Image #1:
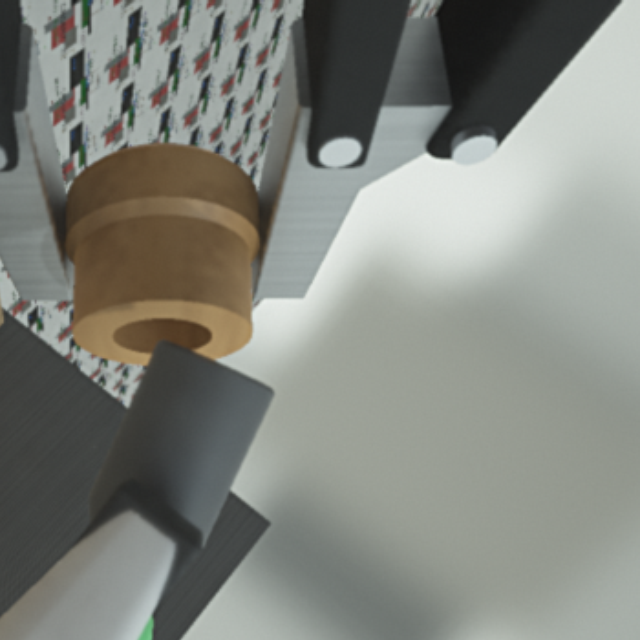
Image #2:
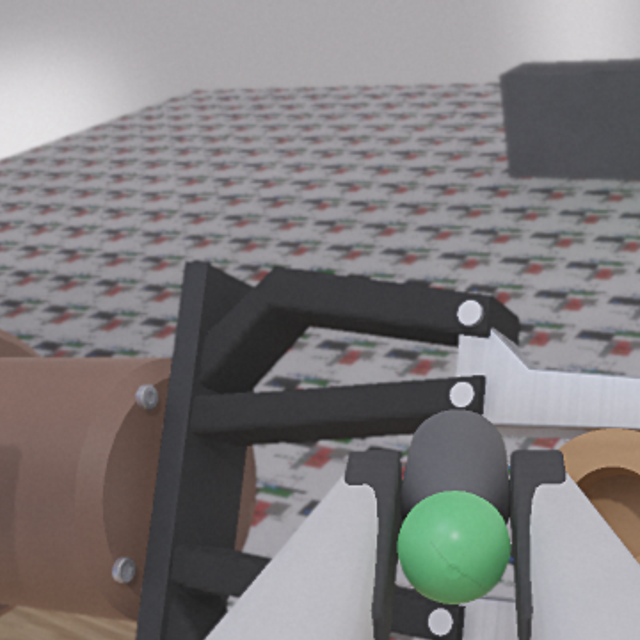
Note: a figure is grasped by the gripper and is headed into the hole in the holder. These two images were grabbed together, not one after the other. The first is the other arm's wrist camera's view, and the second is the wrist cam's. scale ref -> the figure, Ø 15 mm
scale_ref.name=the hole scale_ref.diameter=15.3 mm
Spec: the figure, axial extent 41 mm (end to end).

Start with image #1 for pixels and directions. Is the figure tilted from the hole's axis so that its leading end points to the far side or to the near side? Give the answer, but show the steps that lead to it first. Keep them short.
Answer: If it were straight, the figure would be seen about 71° from end-on
It's seen about 88° from end-on
Its rear end leans 88 - 71 = 17° to the far side, so its leading end points to the near side
Answer: Near side

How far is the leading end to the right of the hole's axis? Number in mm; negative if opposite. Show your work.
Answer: Leading end at [217, 364], hole at [162, 337]
Gap along the axis ≈ 11.9 mm
Pushed straight in, it lands at [215, 269]
Its miss has a component of 53.1 px right
Scale that way ≈ 7.34 px/mm
Offset = 53.1 / 7.34 = 7.2 mm
Answer: 7.2

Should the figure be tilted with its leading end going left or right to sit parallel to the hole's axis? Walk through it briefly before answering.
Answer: Leading end at [217, 364]
10 mm back along its center line: [181, 442]
If it were straight, that would be at [219, 448]
The difference has a component of 36.8 px left
At about 8.66 px/mm, that's 36.8 / 8.66 = 4.2 mm
Its rear end leans asin(4.2 / 10) = 25° that way, so its leading end points right
Answer: Left

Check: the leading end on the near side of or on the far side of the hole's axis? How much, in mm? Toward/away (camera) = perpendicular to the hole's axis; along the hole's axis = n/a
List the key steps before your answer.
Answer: Leading end at [217, 364], hole at [162, 337]
Gap along the axis ≈ 11.9 mm
Pushed straight in, it lands at [215, 269]
Its miss has a component of 65.4 px to the near side
Scale that way ≈ 2.95 px/mm
Offset = 65.4 / 2.95 = 22.2 mm
Answer: Near side, 22.2 mm

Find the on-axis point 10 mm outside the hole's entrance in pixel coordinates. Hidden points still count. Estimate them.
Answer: [162, 400]

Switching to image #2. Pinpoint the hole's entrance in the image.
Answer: [612, 514]

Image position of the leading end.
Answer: [457, 455]

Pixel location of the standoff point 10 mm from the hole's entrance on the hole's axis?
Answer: [602, 509]

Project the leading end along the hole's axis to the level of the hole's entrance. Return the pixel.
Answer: [478, 465]
